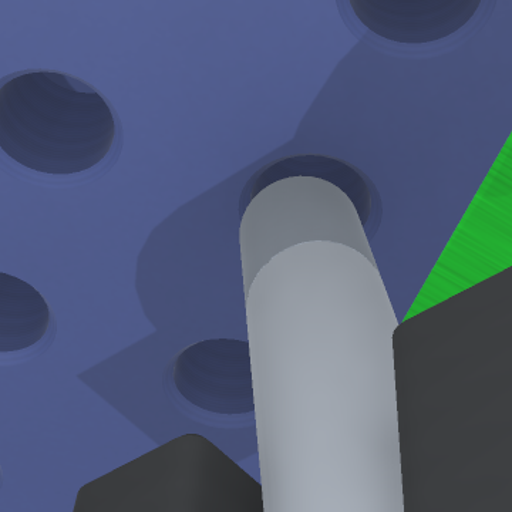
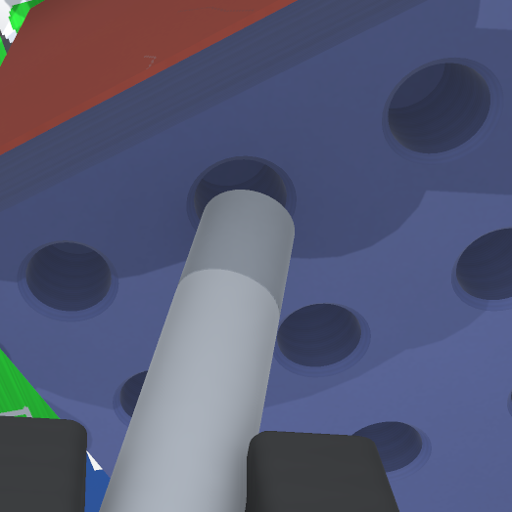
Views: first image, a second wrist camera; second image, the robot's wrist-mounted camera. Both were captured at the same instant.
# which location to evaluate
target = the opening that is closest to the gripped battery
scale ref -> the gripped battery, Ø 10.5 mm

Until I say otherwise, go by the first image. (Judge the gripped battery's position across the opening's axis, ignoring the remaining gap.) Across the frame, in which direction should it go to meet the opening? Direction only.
right
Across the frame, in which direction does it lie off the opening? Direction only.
left
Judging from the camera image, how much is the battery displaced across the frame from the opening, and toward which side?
0.9 mm toward the left
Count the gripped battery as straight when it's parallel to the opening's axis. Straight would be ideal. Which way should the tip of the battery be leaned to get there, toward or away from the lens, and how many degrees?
Toward the lens, 17°
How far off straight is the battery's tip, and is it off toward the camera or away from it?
17°, away from the camera
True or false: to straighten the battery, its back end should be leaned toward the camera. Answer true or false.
false
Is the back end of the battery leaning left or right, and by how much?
Right, 7°
